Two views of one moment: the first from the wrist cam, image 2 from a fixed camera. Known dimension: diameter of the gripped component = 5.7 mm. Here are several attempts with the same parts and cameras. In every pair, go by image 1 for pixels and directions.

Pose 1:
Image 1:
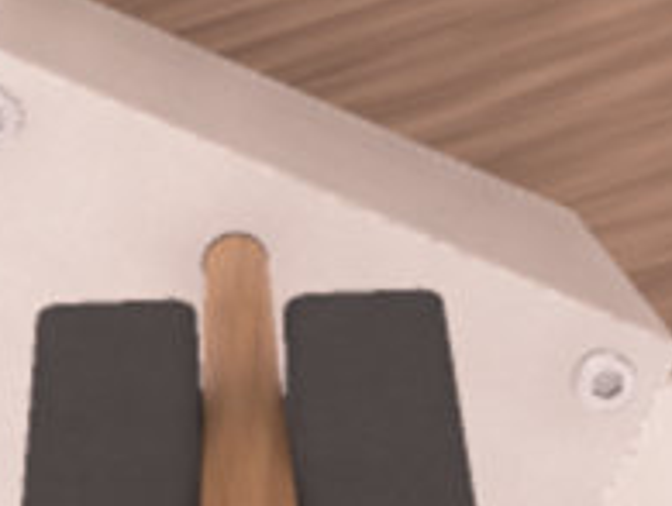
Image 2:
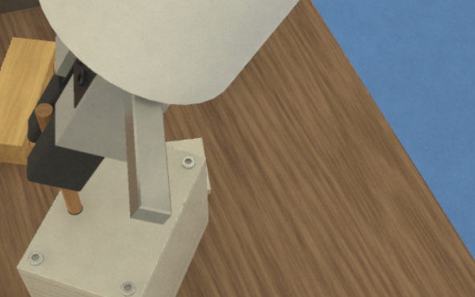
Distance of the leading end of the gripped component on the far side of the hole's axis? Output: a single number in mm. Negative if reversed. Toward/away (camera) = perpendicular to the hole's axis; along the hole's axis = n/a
0
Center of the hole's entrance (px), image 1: (235, 264)
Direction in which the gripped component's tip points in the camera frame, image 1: [-0.02, -0.17, 0.99]
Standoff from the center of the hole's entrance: 1 mm

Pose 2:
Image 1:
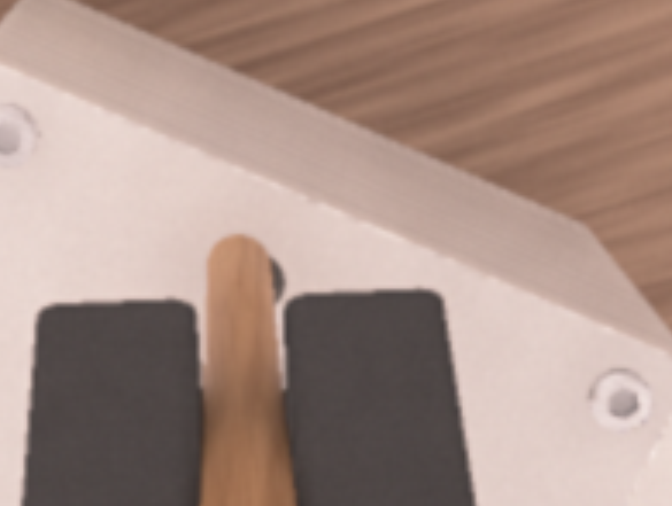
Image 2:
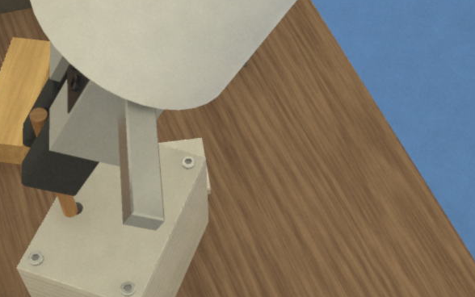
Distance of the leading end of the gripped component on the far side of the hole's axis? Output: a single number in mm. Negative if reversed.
-2
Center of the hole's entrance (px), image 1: (251, 283)
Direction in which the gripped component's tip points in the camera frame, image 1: [-0.02, -0.17, 0.98]
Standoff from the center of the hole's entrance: 0 mm

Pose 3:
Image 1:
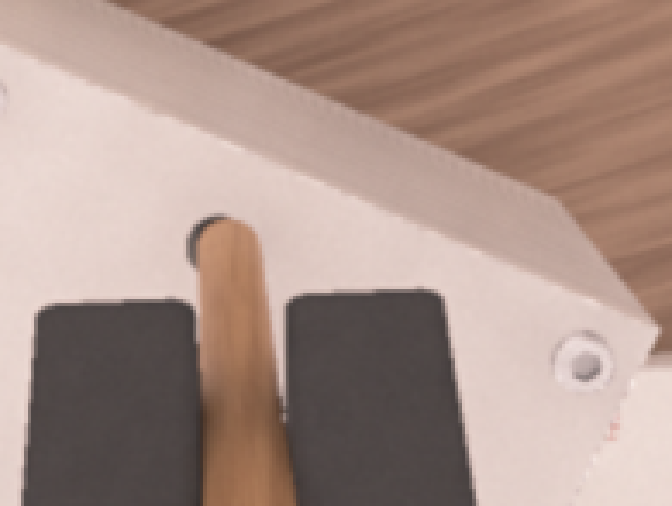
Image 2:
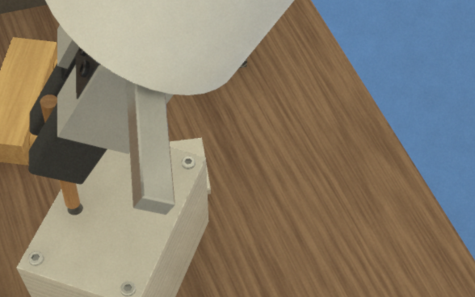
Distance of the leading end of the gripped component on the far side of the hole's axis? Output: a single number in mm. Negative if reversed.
-1
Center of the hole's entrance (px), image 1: (218, 247)
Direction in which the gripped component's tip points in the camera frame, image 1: [-0.04, -0.21, 0.98]
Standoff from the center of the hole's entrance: 3 mm
